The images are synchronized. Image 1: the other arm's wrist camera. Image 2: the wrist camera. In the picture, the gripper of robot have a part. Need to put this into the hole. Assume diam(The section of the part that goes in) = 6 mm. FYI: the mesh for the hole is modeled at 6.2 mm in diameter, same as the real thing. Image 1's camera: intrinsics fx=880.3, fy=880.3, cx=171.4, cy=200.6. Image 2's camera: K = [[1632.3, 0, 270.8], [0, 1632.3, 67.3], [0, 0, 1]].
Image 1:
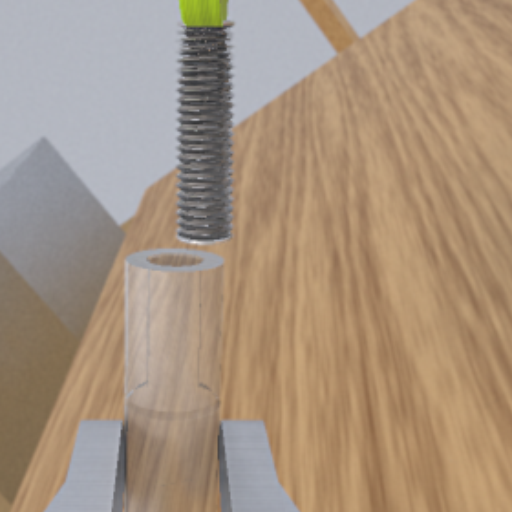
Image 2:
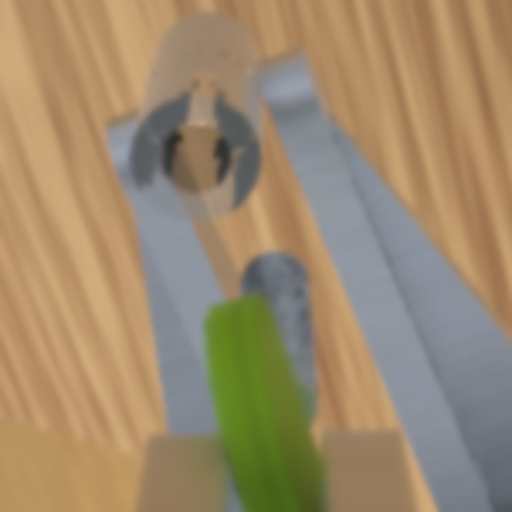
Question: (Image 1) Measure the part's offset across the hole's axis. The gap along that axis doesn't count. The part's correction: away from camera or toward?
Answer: Away from the camera.

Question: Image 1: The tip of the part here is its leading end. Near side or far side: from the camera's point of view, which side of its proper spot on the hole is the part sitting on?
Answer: Near side

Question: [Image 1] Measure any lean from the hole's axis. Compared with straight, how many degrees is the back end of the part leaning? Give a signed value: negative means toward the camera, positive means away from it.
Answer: -3°

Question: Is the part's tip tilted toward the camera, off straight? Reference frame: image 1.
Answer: No.

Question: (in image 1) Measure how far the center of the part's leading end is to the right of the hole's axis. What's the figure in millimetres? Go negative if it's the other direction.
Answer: 3

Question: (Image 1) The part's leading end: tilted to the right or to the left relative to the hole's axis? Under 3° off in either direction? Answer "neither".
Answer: neither
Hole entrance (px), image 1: (174, 259)
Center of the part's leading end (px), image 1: (204, 237)
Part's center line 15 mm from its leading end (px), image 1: (205, 91)
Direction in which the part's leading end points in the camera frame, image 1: [0.00, 0.98, 0.22]
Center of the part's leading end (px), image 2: (275, 280)
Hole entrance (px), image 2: (195, 159)
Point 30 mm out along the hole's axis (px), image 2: (178, 290)
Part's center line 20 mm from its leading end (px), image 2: (277, 396)
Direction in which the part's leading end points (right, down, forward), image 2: [-0.01, -0.30, 0.95]
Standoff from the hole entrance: 5 mm
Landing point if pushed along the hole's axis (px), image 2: (274, 259)
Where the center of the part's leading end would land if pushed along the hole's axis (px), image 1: (203, 285)
